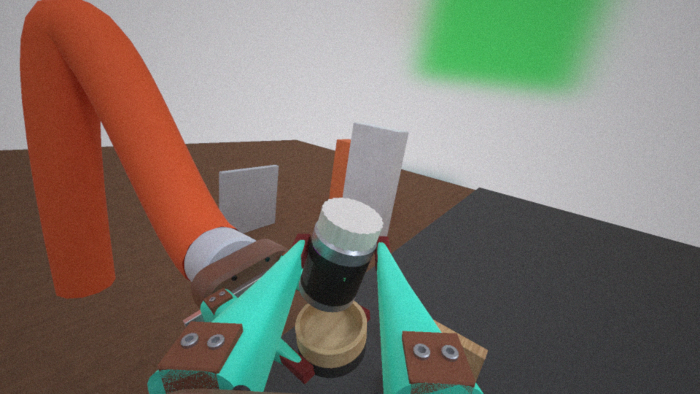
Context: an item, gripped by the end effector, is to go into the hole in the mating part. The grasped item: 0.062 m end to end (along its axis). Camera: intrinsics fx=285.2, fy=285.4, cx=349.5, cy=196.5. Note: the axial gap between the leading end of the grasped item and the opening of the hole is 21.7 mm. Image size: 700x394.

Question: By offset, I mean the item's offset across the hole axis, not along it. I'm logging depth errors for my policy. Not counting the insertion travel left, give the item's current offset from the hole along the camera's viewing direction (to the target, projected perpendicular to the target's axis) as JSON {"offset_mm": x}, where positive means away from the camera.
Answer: {"offset_mm": 6.7}

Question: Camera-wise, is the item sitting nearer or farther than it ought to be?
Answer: farther

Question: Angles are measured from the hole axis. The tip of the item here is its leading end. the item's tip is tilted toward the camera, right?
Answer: no

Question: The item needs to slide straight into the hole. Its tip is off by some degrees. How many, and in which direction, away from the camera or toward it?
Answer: 3 degrees, away from the camera.

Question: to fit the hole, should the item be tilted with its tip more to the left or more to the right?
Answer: right

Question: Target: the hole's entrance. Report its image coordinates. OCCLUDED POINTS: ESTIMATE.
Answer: (331, 321)

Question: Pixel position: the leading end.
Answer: (326, 290)

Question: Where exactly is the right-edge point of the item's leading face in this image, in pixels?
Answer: (351, 293)

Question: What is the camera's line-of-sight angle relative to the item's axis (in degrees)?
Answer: 45

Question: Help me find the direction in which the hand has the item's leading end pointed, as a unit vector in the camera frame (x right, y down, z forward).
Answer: [-0.28, 0.85, 0.45]

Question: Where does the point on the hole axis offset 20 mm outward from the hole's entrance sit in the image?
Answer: (330, 299)

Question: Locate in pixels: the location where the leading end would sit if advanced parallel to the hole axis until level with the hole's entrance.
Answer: (327, 313)

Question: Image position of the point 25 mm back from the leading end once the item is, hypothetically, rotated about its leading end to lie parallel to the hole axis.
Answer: (325, 260)
